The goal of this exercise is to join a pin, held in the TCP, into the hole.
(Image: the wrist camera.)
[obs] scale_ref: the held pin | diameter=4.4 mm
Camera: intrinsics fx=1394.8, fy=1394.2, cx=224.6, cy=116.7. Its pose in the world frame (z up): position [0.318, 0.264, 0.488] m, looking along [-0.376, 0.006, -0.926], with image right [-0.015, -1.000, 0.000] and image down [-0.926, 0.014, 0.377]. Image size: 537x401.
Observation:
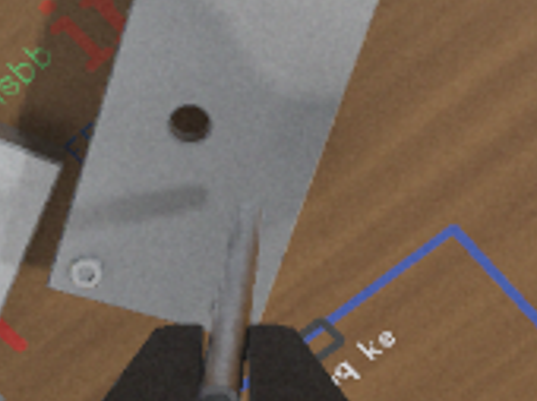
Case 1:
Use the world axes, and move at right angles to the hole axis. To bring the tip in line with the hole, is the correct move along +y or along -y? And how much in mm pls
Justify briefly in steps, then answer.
Move right ≈ -8.9 mm, along [-0.03, -1.00, 0.00]
Move farther from the camera ≈ -7.8 mm, along [-1.00, 0.03, 0.00]
y: -8.9 × -1.0 + -7.8 × 0.03 = 8.7 mm
Final answer: +y, 8.7 mm
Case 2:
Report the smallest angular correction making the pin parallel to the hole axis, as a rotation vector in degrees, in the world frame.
[3, -10, 0]
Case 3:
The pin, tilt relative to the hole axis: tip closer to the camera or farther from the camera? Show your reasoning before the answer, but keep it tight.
If it were straight, the pin would be seen about 26° from end-on
It's seen about 17° from end-on
Its rear end leans 26 - 17 = 9° closer to the camera, so its tip points farther from the camera
Final answer: farther
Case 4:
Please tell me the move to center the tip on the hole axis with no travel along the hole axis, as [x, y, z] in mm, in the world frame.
[8.1, 8.7, 0.0]
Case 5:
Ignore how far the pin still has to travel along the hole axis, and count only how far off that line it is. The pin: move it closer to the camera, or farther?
Closer
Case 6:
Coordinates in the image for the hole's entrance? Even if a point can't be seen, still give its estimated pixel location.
(189, 125)
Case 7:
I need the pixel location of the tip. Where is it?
(248, 214)
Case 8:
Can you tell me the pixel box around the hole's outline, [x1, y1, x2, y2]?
[169, 106, 209, 144]
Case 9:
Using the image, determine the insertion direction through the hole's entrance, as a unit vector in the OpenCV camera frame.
[0.00, -0.38, 0.93]
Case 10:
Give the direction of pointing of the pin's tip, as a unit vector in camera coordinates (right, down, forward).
[0.06, -0.22, 0.97]
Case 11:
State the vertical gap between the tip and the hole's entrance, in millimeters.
14.8 mm
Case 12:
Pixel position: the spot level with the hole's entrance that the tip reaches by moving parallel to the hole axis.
(246, 172)
